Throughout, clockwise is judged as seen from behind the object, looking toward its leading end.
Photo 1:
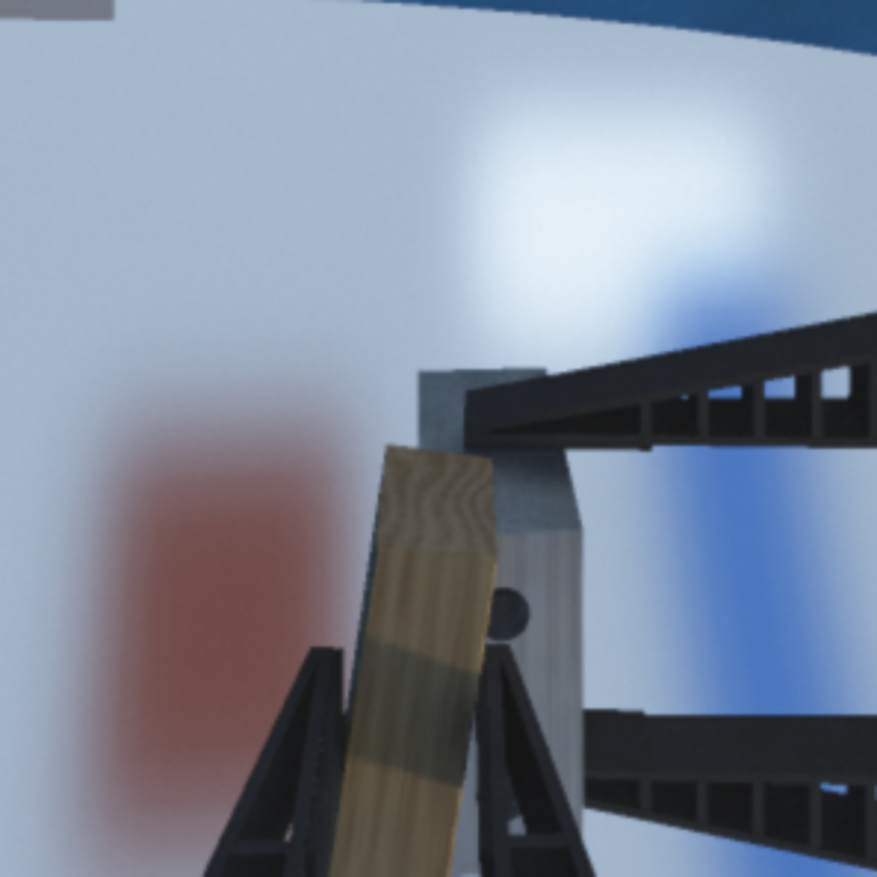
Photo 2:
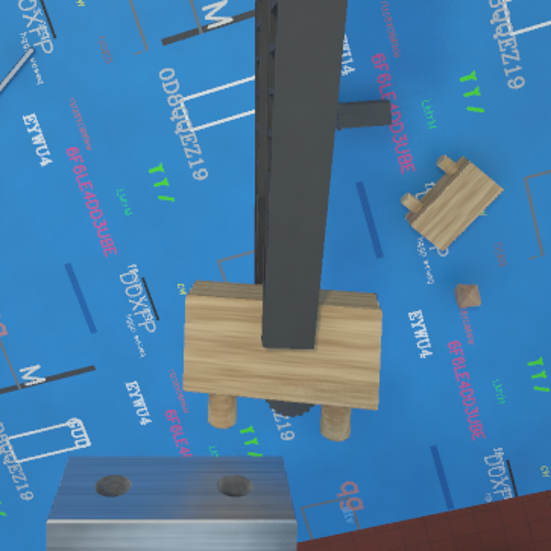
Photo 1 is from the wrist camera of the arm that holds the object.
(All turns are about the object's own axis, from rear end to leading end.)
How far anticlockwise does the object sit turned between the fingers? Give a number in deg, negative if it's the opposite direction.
-9
